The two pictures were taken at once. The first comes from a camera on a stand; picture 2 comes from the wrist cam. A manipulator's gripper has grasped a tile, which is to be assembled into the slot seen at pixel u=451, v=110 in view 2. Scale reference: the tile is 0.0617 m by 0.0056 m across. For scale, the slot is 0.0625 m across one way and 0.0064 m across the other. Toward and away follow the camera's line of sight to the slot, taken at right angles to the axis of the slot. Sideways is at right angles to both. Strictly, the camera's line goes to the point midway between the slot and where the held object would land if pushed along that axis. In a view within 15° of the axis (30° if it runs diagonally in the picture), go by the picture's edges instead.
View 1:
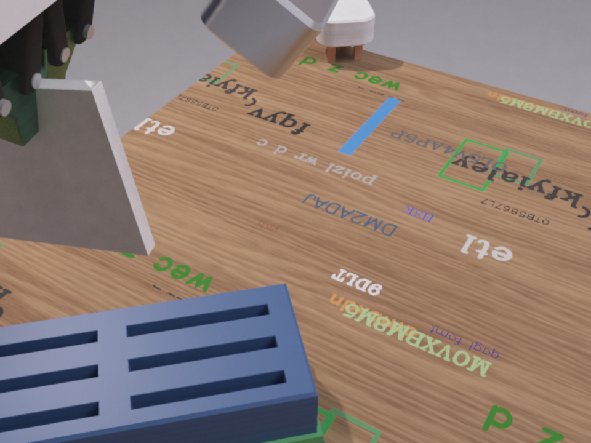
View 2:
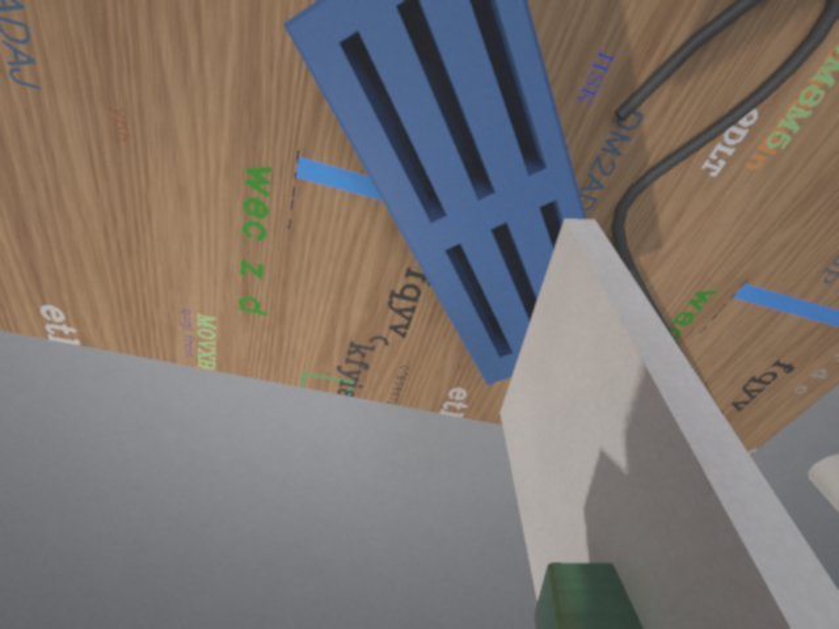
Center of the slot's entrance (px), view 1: (203,353)
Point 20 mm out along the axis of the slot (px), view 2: (457,123)
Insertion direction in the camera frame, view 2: [-0.01, -0.59, 0.81]
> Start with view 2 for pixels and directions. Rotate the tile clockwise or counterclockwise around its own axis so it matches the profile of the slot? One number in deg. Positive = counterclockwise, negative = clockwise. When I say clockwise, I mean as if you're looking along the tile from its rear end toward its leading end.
29
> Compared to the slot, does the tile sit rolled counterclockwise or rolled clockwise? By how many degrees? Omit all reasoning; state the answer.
Clockwise, 29°
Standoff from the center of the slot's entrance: 6.94 cm
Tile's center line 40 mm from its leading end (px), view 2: (594,513)
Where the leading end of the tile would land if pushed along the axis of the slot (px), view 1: (107,364)
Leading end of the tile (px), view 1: (74,241)
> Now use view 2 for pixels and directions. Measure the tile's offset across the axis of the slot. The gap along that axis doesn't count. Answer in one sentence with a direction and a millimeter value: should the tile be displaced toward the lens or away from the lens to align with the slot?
It should be displaced 40.0 mm toward the lens.
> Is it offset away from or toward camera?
Away
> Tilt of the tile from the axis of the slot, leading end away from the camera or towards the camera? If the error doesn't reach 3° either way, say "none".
Towards
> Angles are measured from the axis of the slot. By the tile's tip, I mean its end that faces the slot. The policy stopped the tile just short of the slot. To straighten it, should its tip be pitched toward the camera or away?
Its tip should be pitched away from the camera.
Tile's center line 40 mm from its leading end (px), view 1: (35,148)
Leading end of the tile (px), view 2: (536,336)
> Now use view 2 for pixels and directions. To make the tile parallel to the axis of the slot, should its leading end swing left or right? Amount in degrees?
Left, 3°
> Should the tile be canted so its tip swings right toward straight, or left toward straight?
Left
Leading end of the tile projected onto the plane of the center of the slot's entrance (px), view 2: (489,220)
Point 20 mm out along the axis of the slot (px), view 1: (199,321)
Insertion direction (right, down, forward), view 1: [0.00, 0.76, 0.66]
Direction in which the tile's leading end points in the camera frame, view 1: [0.13, 0.77, 0.63]
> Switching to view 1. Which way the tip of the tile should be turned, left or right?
It should be turned to the left.
